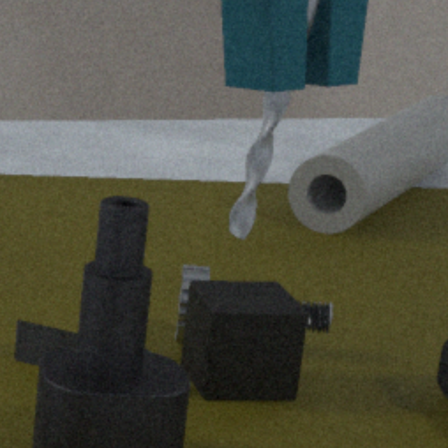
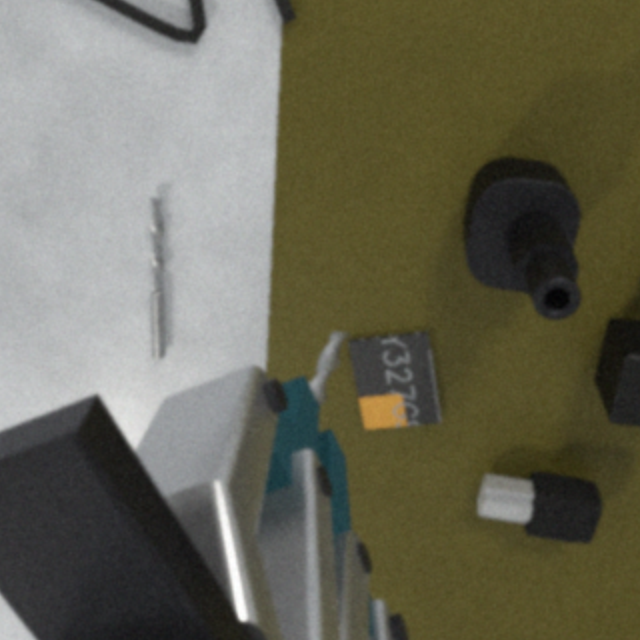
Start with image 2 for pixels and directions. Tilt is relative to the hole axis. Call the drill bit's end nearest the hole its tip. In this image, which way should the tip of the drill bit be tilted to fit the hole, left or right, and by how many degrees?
Left, 8 degrees

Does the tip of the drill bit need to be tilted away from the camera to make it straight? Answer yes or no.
yes

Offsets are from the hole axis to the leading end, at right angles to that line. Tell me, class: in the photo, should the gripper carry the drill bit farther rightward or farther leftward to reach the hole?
It should carry it farther rightward.

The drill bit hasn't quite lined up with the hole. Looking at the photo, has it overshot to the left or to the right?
It has overshot to the left.

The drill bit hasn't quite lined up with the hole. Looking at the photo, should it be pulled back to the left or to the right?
It should be pulled back to the right.

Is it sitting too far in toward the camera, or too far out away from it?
Too far out away from it

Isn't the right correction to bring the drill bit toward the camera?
Yes
